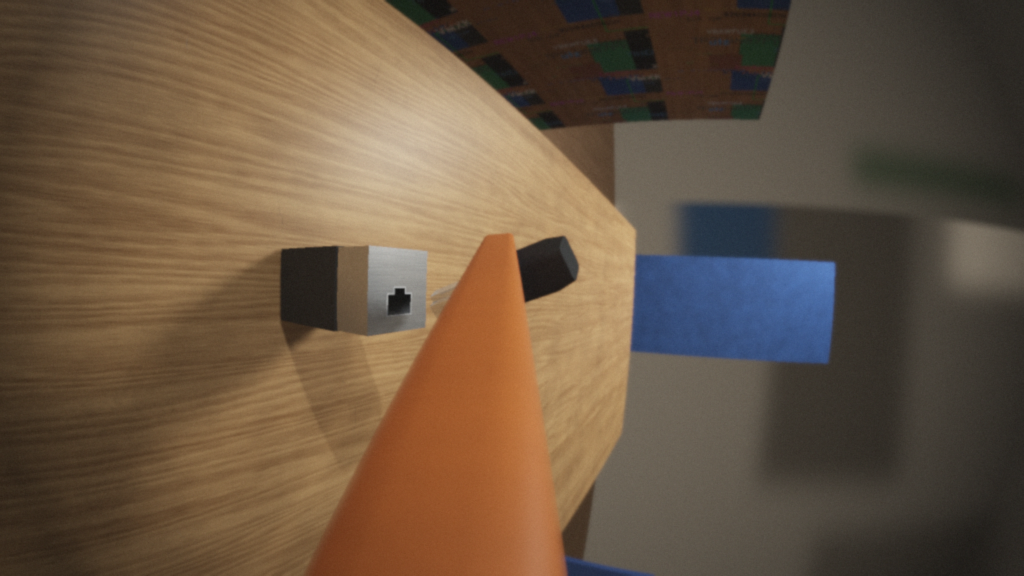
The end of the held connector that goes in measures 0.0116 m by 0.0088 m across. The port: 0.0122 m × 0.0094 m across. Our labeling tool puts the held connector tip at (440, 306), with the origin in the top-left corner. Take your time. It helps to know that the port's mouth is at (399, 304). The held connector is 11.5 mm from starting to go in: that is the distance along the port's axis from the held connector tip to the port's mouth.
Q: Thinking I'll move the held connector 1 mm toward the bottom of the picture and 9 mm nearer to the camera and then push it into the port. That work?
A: No. Swing the held connector's tail end 21° toward the bottom of the picture, pivoting on its tip. Turn it 28° clockwise, as seen from its tail end. Then make that move, and push it straight in.
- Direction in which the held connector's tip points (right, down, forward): [-0.85, 0.31, 0.42]
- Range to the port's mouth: 13.9 cm
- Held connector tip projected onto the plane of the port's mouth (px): (416, 304)
